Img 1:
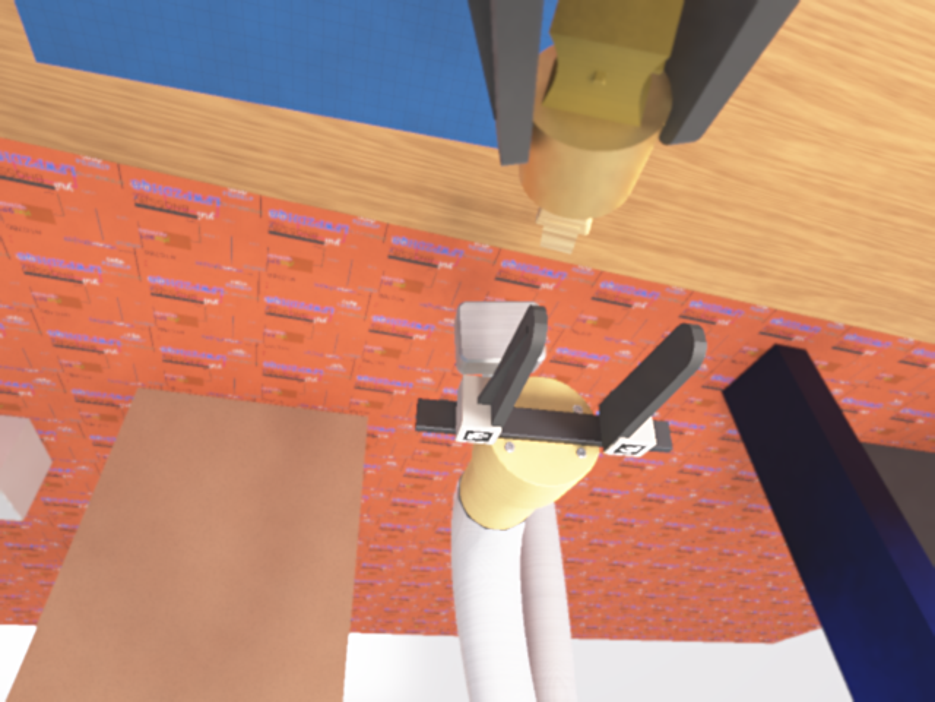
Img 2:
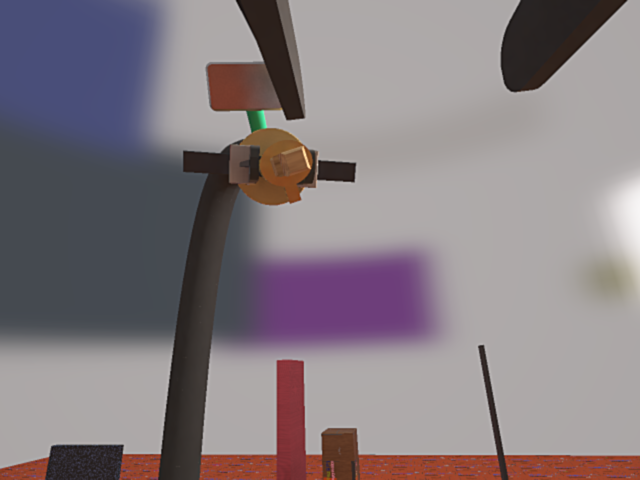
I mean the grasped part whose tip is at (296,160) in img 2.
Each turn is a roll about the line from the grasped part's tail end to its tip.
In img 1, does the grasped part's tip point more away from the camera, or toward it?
Away
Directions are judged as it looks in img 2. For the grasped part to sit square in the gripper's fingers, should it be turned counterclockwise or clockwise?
Clockwise
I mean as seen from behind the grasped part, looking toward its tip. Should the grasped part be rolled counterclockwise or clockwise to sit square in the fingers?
Counterclockwise
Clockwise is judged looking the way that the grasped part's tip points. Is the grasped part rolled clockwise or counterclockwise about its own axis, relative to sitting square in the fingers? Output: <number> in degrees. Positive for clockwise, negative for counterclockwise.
+21
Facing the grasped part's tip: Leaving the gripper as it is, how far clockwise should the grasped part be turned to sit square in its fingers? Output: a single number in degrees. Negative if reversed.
+21
